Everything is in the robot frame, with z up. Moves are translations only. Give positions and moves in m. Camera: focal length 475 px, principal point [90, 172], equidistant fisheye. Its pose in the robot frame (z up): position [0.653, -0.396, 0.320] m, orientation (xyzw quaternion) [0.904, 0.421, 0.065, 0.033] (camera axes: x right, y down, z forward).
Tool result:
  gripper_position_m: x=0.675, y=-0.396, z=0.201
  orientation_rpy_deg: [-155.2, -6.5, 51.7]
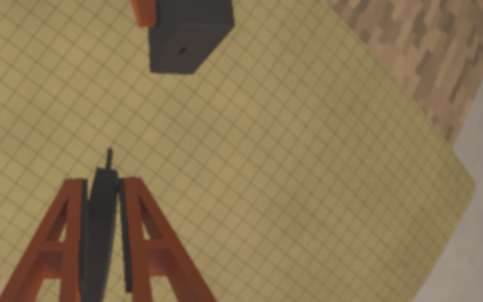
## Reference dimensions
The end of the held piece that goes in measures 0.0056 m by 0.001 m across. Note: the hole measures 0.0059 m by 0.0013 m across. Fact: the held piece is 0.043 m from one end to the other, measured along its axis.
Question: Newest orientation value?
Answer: [-155.2, -6.5, 51.7]
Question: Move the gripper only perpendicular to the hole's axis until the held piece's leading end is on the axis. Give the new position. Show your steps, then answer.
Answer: Now at x=0.675, y=-0.396, z=0.201
Move by x=0.014, y=0.015, z=-0.001
x: 0.675 + 0.014 = 0.689
y: -0.396 + 0.015 = -0.381
z: 0.201 - 0.001 = 0.200
Final answer: x=0.689, y=-0.381, z=0.200
